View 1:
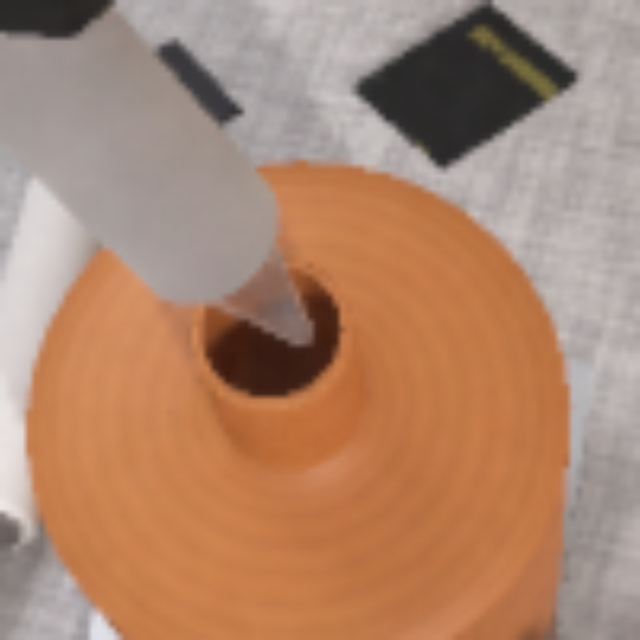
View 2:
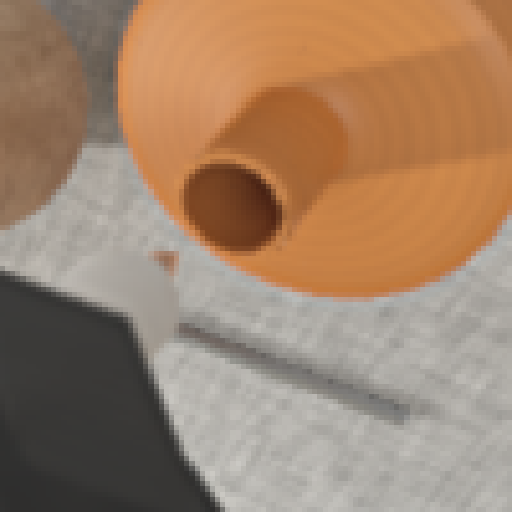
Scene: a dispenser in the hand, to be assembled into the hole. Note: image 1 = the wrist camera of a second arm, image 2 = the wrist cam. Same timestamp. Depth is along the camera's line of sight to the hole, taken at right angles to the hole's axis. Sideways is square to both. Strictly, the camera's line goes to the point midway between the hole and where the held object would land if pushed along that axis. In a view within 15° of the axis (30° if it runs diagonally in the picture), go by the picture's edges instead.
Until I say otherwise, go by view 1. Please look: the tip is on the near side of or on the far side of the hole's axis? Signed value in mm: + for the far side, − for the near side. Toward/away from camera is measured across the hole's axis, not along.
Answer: -5

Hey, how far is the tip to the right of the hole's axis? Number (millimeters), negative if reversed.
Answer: 3

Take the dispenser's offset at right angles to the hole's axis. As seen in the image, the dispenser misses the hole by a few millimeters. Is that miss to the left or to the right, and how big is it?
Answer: To the right, 3 mm

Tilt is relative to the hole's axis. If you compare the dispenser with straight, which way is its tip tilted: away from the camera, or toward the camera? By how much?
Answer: Toward the camera, 11 degrees
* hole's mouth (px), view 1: (270, 330)
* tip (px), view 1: (303, 336)
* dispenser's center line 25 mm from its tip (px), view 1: (201, 228)
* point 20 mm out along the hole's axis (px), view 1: (251, 265)
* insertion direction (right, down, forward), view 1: [0.08, 0.38, 0.92]
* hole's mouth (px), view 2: (231, 207)
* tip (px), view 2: (170, 257)
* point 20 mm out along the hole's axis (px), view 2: (174, 275)
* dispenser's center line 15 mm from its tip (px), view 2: (142, 284)
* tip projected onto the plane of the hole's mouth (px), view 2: (200, 223)
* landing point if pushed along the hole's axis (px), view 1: (311, 367)
